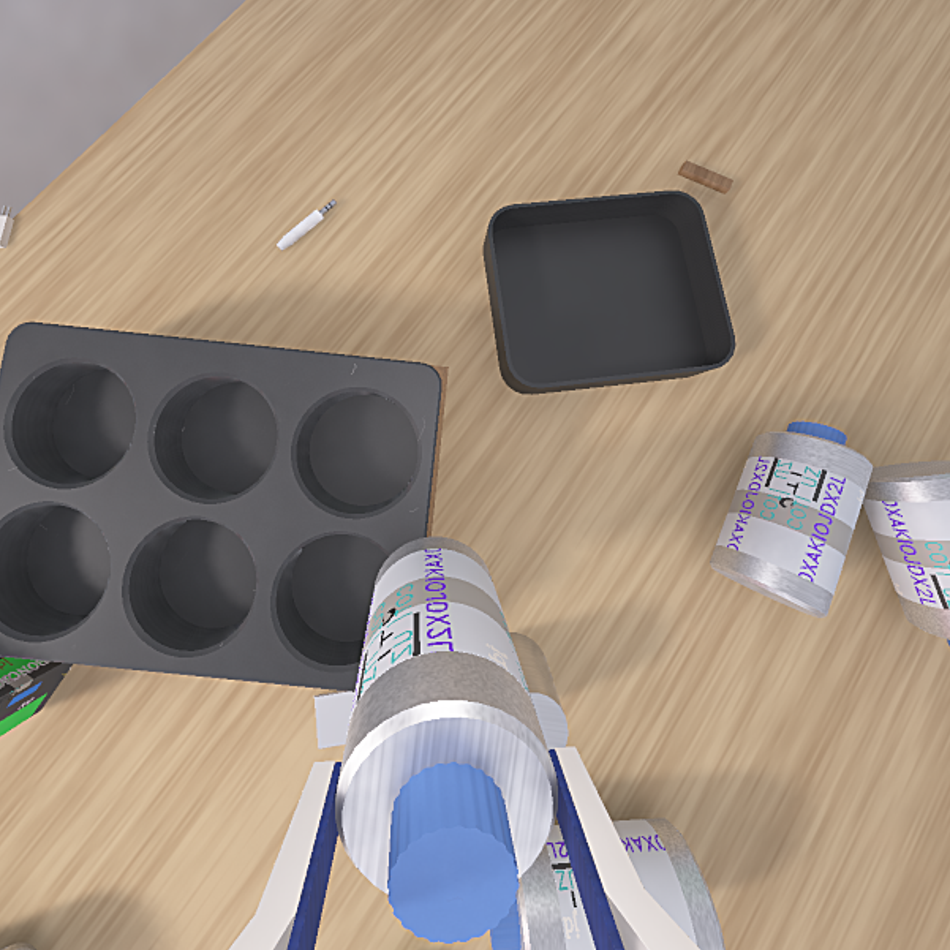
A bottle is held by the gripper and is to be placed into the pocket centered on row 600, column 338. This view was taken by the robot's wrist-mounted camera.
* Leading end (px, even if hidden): (433, 591)
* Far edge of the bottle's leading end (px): (418, 640)
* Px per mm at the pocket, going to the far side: 2.4
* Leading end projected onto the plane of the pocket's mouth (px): (433, 587)
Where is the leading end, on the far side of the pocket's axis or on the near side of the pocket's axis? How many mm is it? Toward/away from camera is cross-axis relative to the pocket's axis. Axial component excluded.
Near side, 16.4 mm
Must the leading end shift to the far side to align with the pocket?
Yes
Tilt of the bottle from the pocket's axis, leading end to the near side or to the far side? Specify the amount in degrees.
Near side, 9.7 degrees
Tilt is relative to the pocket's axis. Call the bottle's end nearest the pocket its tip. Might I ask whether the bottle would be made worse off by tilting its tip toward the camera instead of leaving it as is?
Yes
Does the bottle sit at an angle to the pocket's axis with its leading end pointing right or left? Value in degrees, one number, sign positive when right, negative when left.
-4.8
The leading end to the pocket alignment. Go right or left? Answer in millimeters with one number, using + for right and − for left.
-38.6
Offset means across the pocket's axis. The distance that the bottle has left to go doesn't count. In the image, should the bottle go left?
Yes
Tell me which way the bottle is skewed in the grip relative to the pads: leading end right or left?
Left
